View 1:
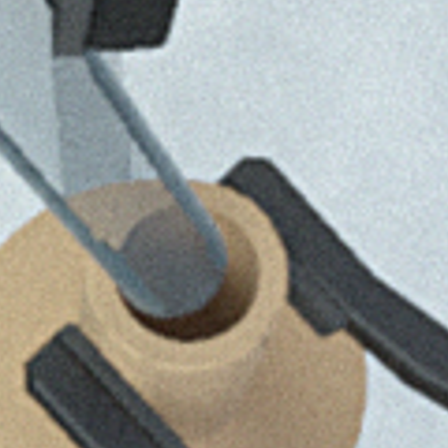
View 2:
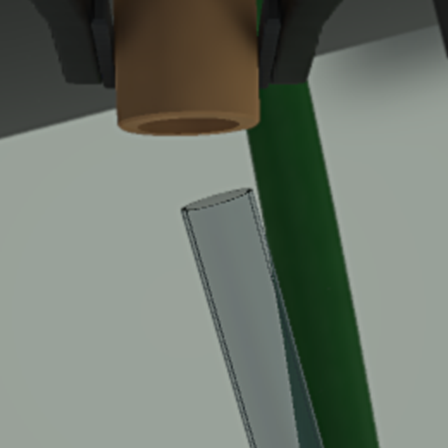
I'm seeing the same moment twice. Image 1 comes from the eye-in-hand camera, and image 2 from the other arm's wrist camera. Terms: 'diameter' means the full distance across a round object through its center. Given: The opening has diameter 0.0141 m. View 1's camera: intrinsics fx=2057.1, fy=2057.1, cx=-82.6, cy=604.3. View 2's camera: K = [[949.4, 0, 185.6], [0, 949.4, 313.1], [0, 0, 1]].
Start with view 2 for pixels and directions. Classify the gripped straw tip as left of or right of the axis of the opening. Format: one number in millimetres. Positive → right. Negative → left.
+3.5
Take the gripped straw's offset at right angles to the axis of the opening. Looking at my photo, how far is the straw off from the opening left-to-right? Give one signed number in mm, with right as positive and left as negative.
+3.5 mm
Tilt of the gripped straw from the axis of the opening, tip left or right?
Left
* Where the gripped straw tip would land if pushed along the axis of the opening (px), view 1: [161, 298]
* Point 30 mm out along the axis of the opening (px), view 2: [195, 344]
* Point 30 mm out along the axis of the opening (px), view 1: [224, 149]
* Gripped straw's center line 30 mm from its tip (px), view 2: [272, 398]
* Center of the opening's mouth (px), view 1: [187, 273]
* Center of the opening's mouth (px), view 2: [188, 126]
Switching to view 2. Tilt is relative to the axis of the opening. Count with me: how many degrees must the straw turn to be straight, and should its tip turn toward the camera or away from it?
11.7 degrees, away from the camera.
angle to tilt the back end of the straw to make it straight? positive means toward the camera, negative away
+11.7°
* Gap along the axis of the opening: 10.1 mm
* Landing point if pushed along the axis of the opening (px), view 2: [214, 125]
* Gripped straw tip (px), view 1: [171, 261]
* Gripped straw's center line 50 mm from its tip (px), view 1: [9, 52]
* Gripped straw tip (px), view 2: [216, 199]
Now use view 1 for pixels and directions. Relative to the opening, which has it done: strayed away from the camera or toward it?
toward
